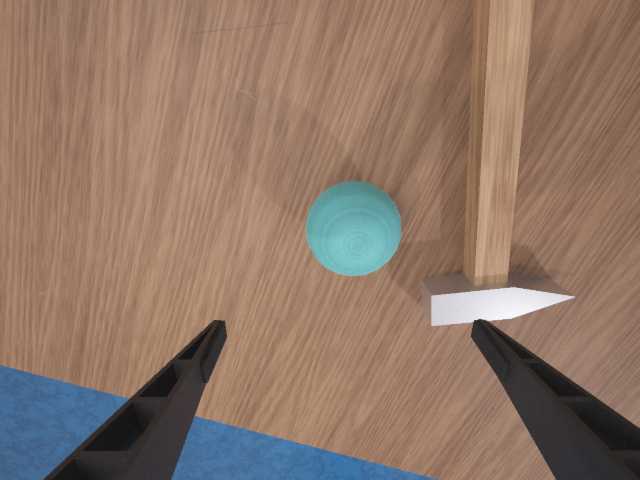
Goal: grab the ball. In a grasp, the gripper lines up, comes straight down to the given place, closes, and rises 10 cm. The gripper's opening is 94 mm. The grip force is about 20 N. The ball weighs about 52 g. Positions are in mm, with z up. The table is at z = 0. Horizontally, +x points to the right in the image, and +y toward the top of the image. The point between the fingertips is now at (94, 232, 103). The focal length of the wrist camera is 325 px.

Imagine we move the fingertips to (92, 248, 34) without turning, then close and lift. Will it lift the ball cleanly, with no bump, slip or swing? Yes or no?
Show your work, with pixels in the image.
Open fingertips: (252, 229) and (419, 228)
Their height above the table: 34 mm
Way in: clear.
The fingers overlap it by 21 mm from their tips.
Width at the pads: 52 mm
Once gripped, the pads press on it about 10° from head-on.
Weight: about 52 g
Center of mass: (352, 228), 2 mm horizontally from the middle of where it's gripped
The pads can hold that.
Answer: Yes

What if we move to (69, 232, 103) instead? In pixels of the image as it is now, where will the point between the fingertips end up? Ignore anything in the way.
(281, 328)

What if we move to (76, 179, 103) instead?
(302, 428)

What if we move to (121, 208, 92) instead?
(405, 358)
